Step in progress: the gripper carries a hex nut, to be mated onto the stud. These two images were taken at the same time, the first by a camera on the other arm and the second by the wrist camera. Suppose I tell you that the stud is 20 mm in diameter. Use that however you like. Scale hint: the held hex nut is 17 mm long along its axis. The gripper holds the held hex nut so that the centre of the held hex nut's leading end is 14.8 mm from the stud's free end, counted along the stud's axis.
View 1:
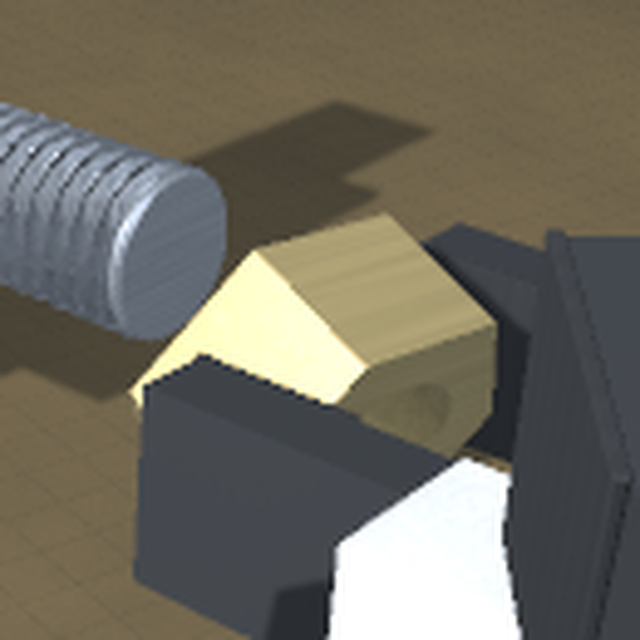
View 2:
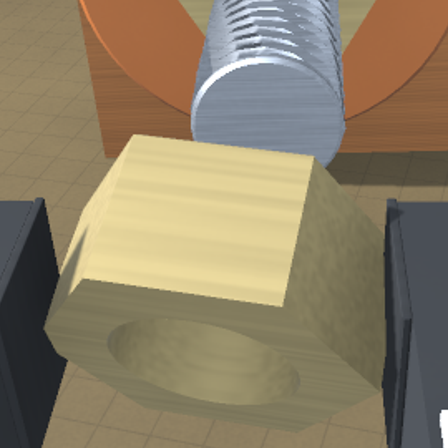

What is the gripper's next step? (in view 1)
Swing the hex nut's rear end 23 deg toward the top of the picture, pivoting on its leading end. Shift the hex nut 5.3 mm toward the top of the picture. Then slide it straight on.
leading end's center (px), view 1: [267, 346]
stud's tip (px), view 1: [175, 257]
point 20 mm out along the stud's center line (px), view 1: [328, 314]
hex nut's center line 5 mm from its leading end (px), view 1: [297, 379]
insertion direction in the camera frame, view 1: [-0.77, -0.28, 0.58]
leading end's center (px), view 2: [238, 228]
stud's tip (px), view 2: [267, 128]
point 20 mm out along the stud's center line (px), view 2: [260, 224]
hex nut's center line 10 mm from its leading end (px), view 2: [218, 305]
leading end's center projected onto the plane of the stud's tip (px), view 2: [245, 158]
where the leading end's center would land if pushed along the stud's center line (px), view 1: [156, 302]

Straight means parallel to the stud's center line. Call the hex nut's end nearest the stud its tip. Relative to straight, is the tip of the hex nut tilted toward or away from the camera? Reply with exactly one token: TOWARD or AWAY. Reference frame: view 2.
TOWARD

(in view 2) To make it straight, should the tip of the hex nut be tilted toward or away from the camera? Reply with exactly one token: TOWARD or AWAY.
AWAY
